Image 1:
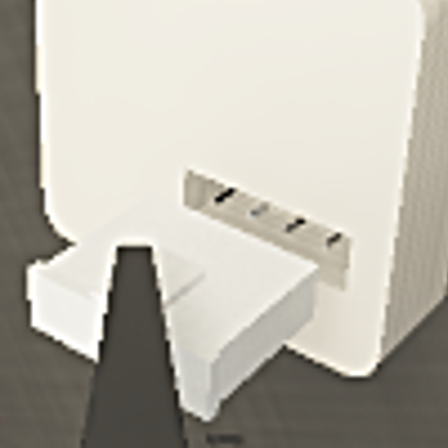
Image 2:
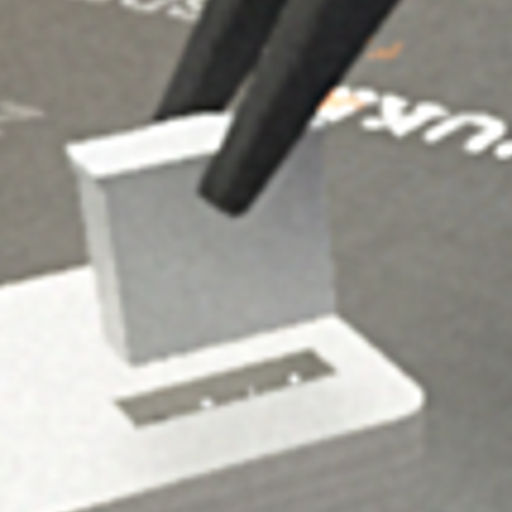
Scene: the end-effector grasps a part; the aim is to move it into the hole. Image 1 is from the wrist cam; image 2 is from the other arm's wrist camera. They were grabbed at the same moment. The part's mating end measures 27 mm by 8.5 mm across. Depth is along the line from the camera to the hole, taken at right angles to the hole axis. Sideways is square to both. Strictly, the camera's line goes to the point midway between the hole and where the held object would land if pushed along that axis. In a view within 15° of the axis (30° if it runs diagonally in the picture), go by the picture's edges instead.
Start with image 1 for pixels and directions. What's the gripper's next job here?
It's lined up and straight, so slide it straight in.
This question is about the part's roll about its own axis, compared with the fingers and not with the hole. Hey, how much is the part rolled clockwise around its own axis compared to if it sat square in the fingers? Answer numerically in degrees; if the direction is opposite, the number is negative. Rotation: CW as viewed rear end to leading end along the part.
0
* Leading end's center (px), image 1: (231, 252)
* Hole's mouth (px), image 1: (263, 228)
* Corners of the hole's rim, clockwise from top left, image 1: (185, 168), (351, 238), (345, 292), (183, 220)
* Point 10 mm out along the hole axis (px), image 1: (220, 261)
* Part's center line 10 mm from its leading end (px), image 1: (186, 287)
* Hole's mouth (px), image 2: (226, 386)
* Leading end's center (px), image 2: (220, 331)
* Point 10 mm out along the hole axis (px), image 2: (218, 311)
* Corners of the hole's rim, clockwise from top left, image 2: (108, 399), (311, 345), (342, 373), (136, 429)
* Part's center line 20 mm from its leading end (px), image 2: (202, 172)
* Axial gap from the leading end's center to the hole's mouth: 7.4 mm
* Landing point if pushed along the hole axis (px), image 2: (226, 386)
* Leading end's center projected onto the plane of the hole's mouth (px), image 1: (263, 228)
